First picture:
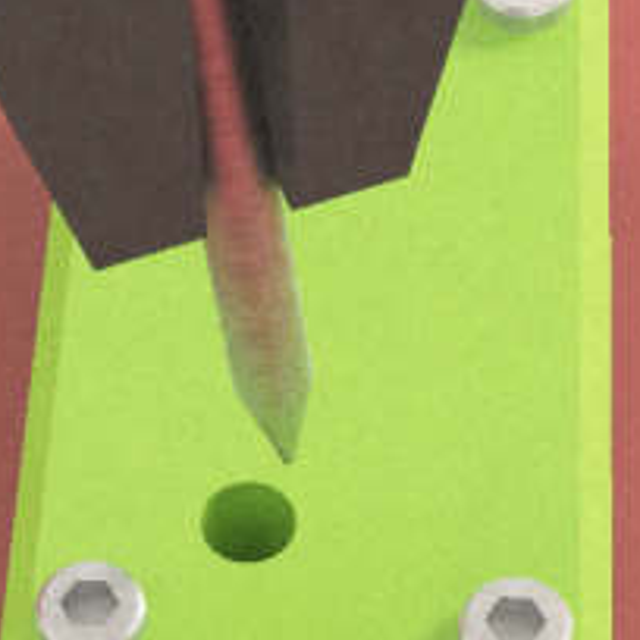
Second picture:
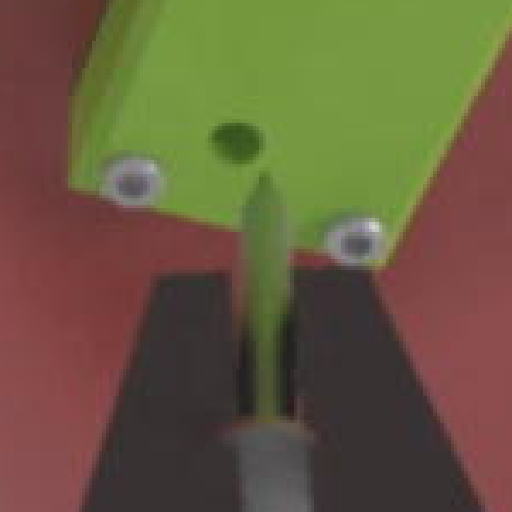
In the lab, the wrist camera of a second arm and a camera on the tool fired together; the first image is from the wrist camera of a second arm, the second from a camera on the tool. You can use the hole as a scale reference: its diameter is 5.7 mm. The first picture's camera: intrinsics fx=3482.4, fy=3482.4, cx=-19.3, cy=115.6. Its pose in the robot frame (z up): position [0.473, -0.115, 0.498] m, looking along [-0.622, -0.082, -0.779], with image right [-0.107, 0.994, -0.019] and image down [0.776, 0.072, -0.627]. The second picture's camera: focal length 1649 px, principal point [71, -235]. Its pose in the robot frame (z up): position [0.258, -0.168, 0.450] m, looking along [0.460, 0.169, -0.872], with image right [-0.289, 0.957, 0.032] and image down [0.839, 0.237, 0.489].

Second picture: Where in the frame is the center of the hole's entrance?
[235, 144]
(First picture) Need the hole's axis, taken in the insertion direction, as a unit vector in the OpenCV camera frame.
[0.10, 0.63, 0.77]
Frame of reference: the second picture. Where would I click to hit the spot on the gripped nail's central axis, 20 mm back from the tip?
[266, 299]
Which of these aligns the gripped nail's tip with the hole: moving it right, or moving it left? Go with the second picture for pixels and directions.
left
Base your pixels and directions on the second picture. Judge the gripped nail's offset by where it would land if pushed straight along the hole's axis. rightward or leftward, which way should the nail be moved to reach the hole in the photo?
leftward
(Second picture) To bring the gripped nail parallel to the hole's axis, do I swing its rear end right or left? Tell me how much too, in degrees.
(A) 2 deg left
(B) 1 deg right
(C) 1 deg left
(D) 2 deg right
D
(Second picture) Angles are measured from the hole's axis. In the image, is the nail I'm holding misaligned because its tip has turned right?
Yes
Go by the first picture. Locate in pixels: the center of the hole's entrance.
[248, 522]
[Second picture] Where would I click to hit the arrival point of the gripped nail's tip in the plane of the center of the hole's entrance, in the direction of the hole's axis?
[262, 141]
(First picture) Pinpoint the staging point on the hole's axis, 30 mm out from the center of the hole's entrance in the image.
[224, 211]
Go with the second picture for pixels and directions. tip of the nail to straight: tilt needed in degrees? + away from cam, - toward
-10°
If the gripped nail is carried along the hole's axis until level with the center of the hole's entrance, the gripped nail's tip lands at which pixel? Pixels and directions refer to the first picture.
[291, 505]
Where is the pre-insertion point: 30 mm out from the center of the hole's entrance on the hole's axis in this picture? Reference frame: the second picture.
[249, 379]
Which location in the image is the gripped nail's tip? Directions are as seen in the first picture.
[288, 460]
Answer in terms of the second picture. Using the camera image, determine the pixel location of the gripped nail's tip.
[265, 174]
